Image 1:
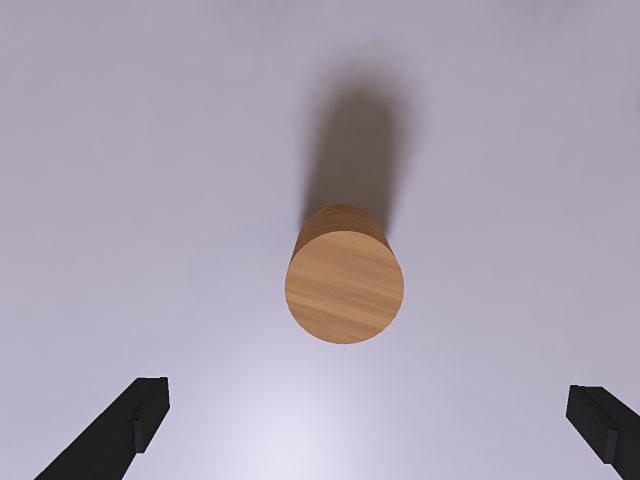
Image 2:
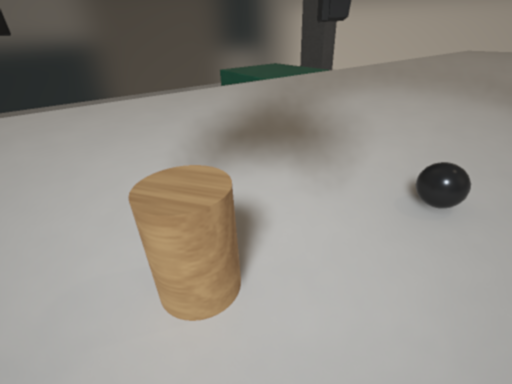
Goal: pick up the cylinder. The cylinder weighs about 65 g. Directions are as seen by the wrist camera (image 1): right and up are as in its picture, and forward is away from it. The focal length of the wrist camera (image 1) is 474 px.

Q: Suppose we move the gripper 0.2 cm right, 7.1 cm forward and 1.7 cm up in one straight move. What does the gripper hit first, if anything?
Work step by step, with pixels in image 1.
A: Path of the gripper's tip: [366, 396] to [353, 298]
Height above the table: 12.8 cm to 5.5 cm
Nothing is in the way.
Answer: Nothing

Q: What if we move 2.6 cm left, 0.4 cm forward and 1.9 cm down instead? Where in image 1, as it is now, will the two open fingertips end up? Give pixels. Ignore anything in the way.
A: [79, 456] and [461, 464]
